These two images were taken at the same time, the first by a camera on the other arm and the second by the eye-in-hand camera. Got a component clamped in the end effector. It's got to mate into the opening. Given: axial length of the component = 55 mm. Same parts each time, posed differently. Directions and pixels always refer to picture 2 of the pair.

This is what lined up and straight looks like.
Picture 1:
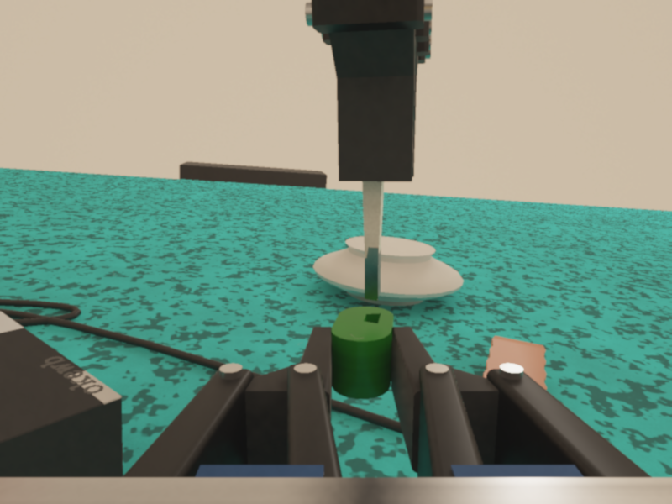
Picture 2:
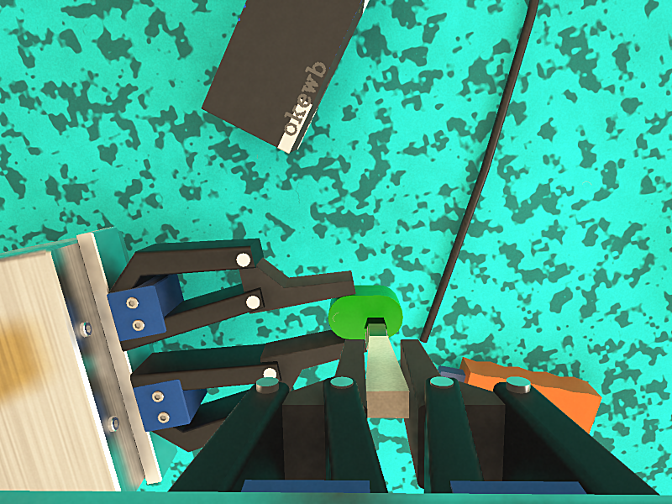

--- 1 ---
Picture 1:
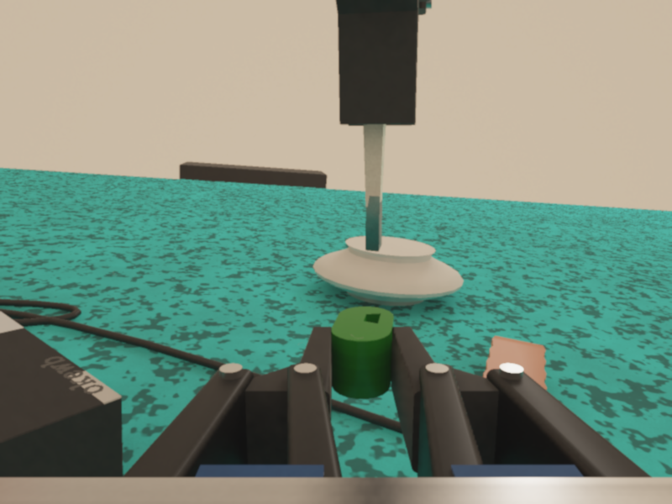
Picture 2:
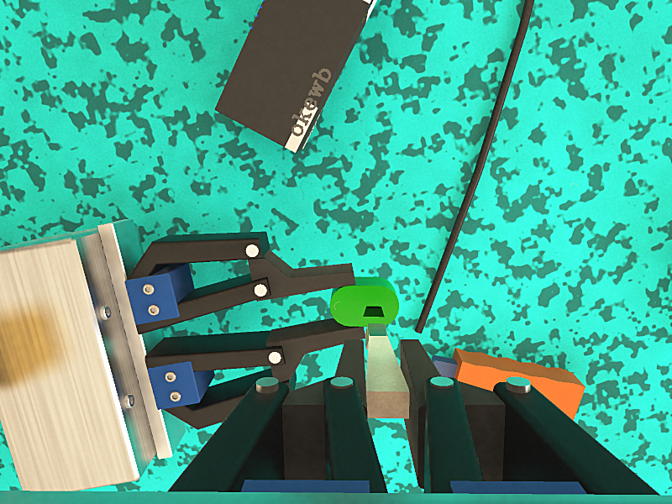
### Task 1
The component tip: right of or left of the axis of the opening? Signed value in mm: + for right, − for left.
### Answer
0

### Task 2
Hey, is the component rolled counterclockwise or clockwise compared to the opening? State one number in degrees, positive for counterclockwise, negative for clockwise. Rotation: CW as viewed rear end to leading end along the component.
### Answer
0

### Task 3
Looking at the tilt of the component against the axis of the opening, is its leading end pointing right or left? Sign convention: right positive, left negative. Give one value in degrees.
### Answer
0

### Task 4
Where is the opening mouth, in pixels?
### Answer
(373, 311)

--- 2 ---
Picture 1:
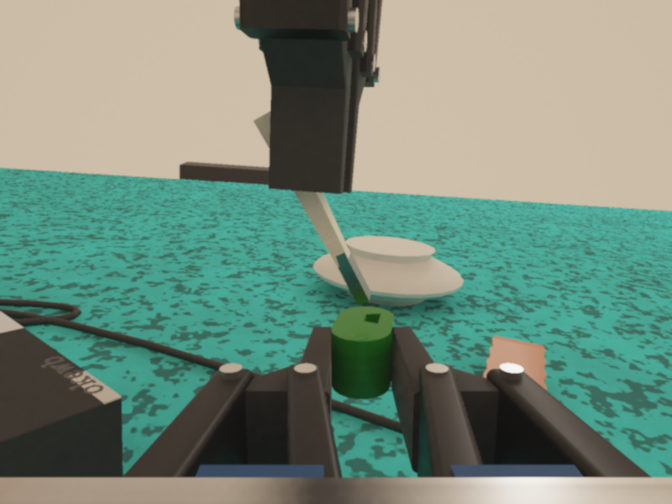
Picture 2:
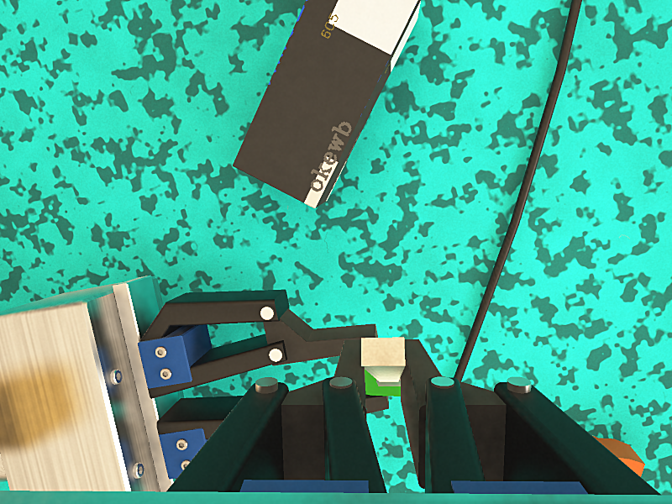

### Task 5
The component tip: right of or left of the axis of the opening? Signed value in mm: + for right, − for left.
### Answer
-3

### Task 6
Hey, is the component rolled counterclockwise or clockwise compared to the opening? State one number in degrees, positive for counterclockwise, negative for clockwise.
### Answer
2

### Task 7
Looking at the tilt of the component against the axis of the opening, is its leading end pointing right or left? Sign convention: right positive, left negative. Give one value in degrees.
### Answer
2

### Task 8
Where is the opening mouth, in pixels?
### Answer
(397, 379)

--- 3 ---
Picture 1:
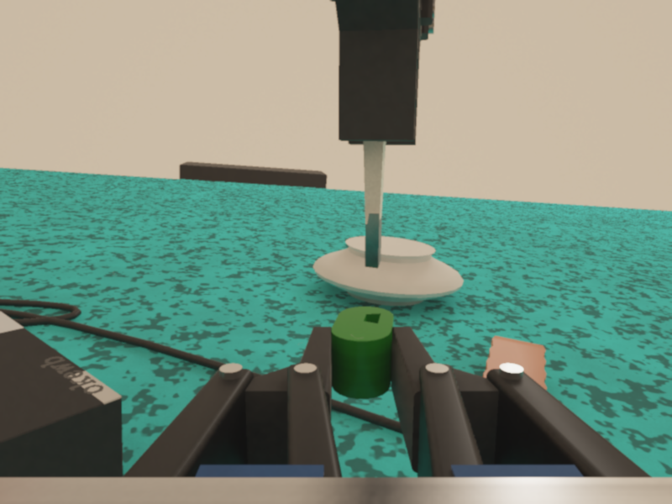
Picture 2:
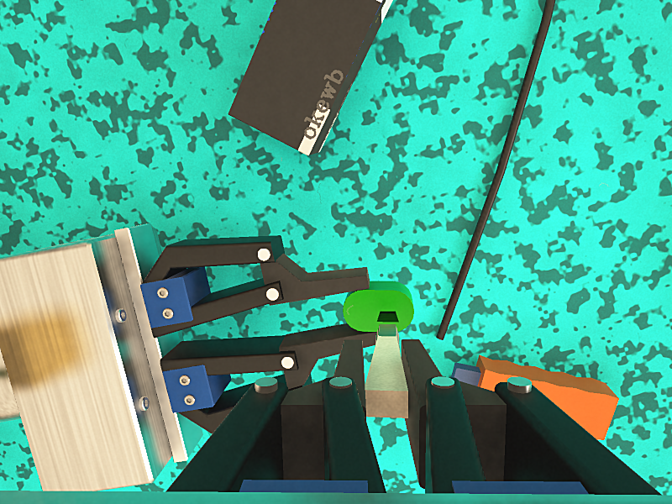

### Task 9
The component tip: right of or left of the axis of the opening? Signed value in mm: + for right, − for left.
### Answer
0

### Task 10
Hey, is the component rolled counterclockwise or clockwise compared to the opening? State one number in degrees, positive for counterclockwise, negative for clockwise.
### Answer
0

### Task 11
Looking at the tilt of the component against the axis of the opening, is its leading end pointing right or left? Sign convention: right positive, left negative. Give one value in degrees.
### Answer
0

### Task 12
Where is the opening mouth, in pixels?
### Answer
(387, 316)
